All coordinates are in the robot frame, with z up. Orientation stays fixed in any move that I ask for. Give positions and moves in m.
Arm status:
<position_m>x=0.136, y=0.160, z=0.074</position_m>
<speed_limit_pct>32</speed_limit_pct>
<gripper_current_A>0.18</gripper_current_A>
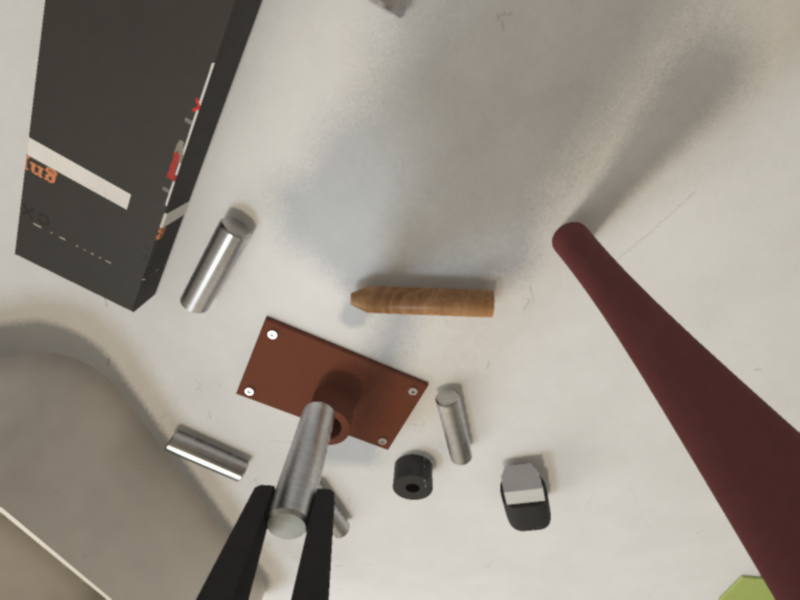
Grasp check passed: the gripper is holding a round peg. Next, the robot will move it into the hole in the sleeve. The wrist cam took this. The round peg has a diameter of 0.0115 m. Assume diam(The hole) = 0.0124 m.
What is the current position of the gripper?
x=0.136, y=0.160, z=0.074

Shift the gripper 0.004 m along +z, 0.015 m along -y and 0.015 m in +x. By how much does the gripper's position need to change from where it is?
x=0.015, y=-0.015, z=0.004

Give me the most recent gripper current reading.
0.18 A
